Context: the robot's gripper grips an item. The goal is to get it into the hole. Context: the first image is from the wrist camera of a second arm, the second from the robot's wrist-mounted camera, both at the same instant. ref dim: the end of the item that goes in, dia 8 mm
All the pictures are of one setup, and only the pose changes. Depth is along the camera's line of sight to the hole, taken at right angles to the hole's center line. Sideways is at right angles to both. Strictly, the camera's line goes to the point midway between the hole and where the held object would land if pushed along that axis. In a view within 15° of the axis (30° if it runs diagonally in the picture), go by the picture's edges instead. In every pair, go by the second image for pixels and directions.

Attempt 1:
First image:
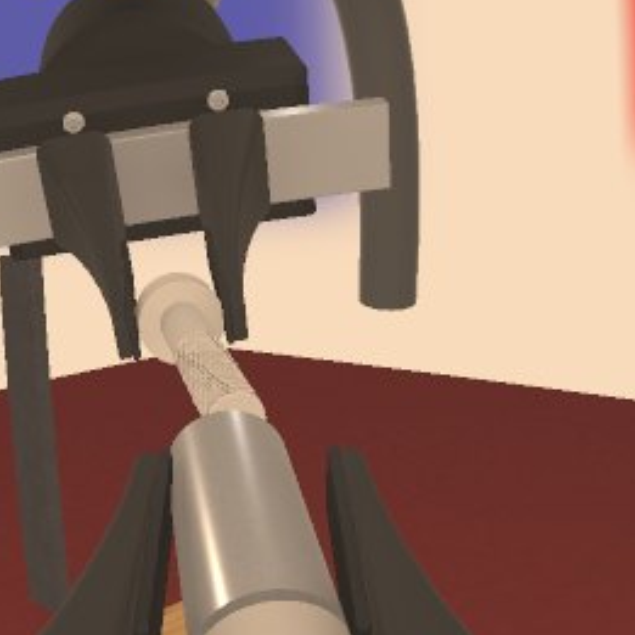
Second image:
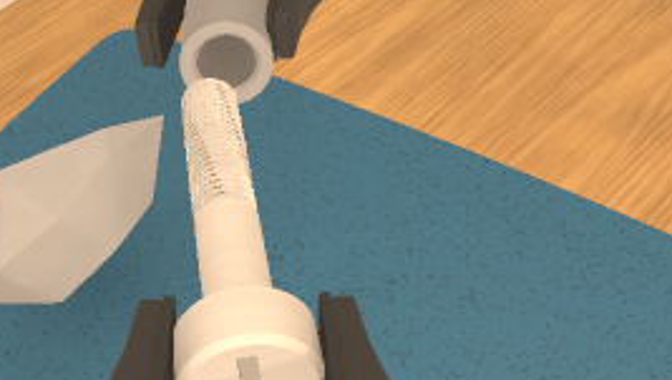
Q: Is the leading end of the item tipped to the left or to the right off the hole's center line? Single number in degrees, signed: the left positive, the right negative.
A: 6

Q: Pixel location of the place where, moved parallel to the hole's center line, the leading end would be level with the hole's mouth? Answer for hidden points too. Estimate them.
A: (210, 66)

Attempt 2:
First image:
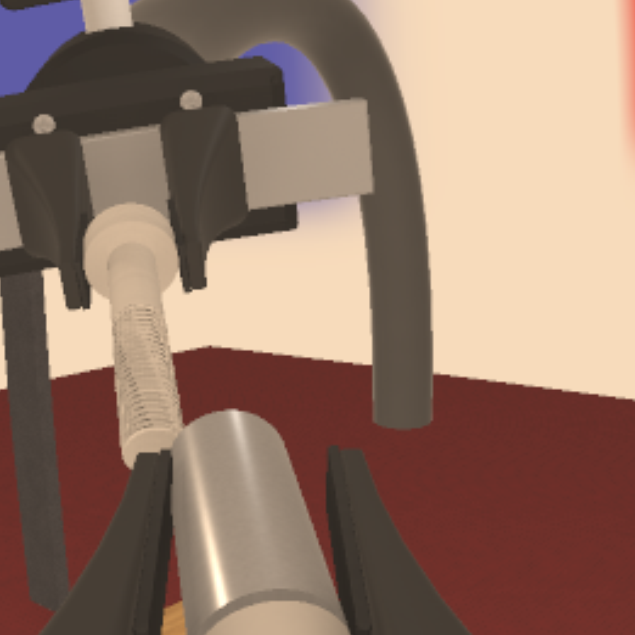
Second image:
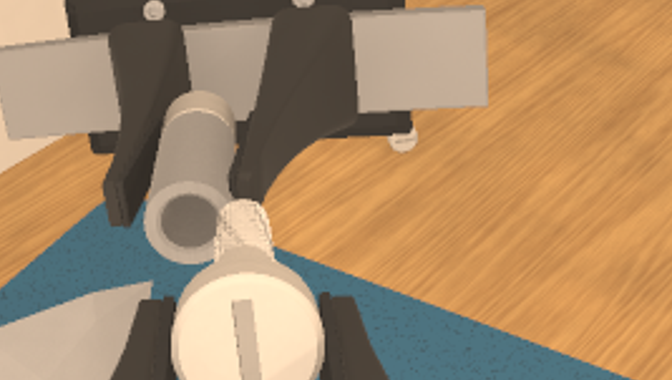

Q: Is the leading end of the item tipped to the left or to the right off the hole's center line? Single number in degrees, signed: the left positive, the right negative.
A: 0

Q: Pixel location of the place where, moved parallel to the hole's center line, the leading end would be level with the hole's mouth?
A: (242, 215)

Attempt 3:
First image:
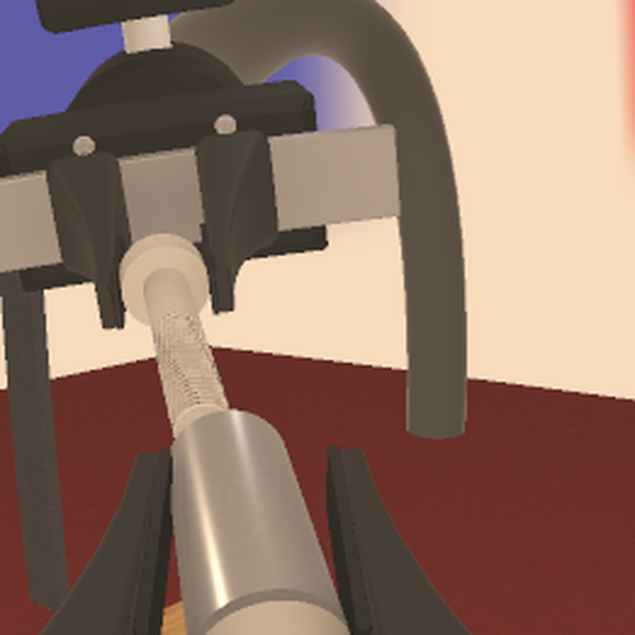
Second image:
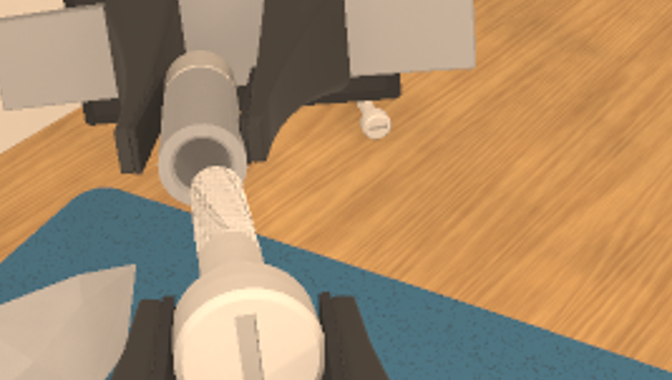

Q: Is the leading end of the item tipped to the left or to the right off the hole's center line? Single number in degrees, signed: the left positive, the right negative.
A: 2

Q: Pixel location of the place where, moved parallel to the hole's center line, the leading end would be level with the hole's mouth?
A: (214, 166)

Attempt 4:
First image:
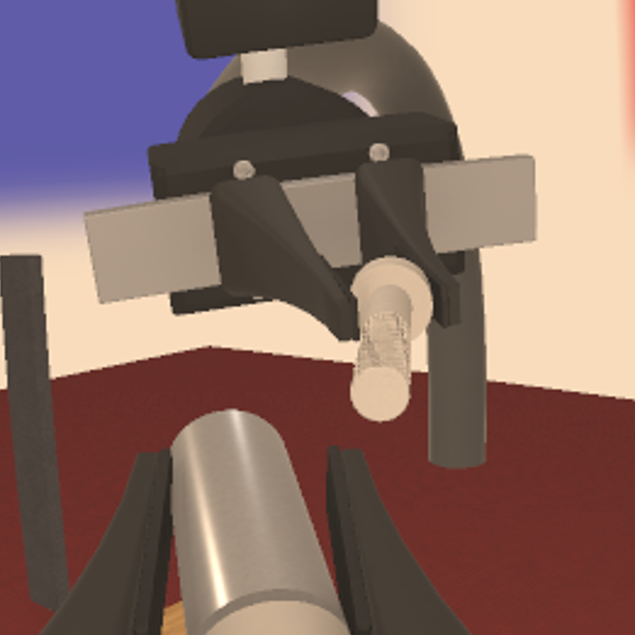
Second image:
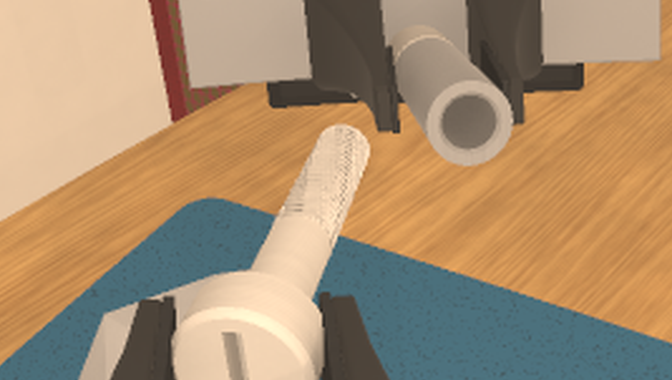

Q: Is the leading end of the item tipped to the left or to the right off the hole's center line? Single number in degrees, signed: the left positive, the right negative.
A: -18

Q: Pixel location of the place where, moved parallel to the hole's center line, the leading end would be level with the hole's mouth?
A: (336, 125)
